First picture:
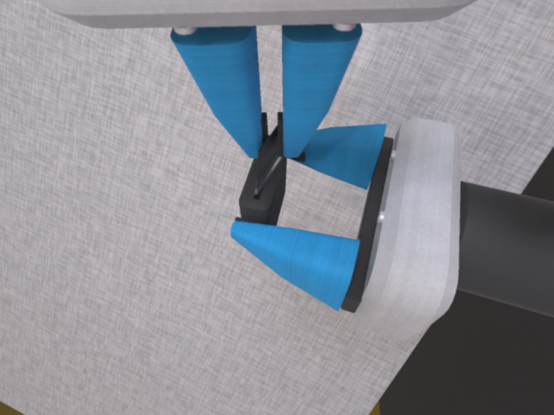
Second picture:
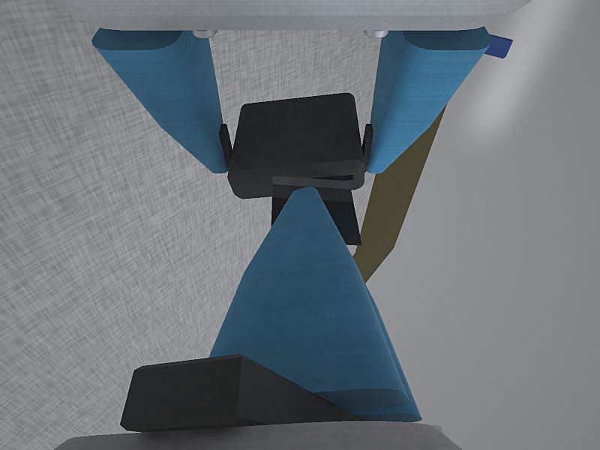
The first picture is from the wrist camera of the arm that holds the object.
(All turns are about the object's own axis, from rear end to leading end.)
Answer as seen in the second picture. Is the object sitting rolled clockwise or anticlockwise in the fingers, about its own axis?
Clockwise
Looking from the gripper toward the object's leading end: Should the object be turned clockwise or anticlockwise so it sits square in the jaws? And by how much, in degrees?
27.2 degrees anticlockwise
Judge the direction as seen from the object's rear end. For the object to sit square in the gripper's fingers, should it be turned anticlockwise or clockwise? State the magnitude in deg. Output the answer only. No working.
27.2 degrees anticlockwise
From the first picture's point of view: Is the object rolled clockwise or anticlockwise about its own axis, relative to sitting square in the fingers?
Clockwise
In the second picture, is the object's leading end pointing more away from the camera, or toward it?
Away
